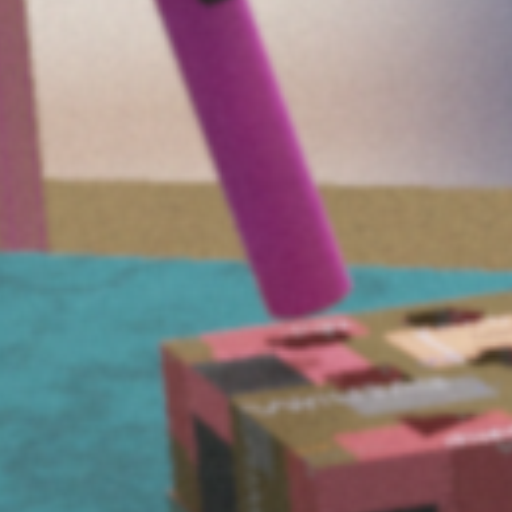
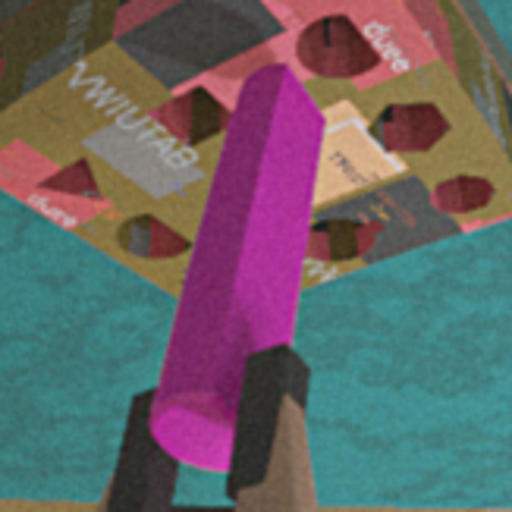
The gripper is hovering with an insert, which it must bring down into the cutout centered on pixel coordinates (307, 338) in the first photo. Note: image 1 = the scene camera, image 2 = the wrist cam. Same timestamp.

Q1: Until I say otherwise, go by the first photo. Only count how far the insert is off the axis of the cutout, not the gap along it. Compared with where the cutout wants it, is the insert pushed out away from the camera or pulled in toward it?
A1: Pulled in

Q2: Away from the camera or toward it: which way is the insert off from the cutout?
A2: toward

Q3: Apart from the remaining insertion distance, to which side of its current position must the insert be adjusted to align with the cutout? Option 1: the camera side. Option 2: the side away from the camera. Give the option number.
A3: 2

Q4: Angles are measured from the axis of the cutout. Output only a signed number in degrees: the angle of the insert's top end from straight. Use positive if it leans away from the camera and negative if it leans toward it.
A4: -4

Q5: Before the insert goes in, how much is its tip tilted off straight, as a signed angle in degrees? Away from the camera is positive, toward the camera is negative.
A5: +4°

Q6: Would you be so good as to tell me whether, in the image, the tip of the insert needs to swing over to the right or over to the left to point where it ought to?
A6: It needs to swing 14° over to the left.

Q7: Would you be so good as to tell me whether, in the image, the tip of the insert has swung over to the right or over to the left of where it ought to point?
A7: It has swung 14° over to the right.
